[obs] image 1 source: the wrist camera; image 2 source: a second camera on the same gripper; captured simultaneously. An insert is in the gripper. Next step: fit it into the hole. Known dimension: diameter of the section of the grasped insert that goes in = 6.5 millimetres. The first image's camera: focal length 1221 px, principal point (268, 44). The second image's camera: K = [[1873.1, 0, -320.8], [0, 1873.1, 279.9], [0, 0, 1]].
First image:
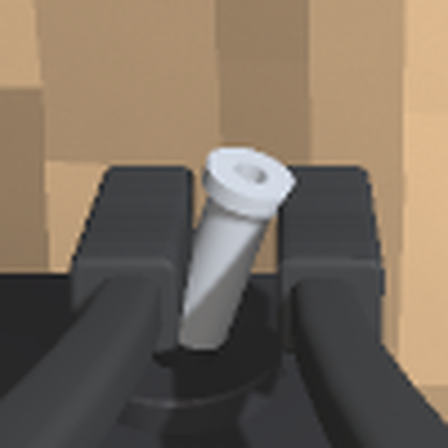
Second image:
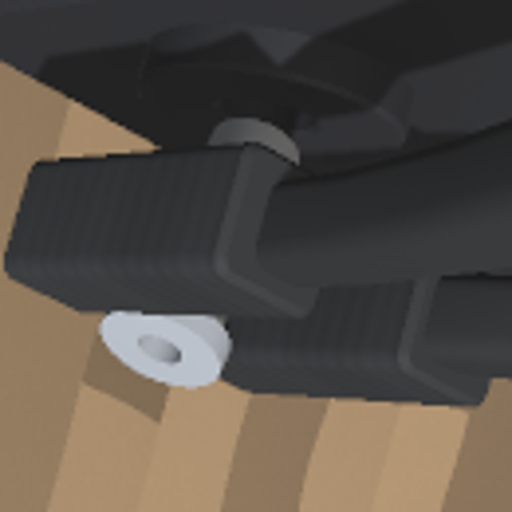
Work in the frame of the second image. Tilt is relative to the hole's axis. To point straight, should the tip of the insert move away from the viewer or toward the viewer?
toward
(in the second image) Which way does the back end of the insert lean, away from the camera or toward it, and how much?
Toward the camera, 20 degrees.
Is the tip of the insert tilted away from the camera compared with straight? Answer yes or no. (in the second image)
yes
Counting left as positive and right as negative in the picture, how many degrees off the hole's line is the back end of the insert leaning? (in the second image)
9°
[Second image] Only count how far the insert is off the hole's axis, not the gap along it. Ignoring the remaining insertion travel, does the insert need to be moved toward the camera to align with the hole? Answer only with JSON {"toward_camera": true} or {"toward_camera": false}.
{"toward_camera": false}
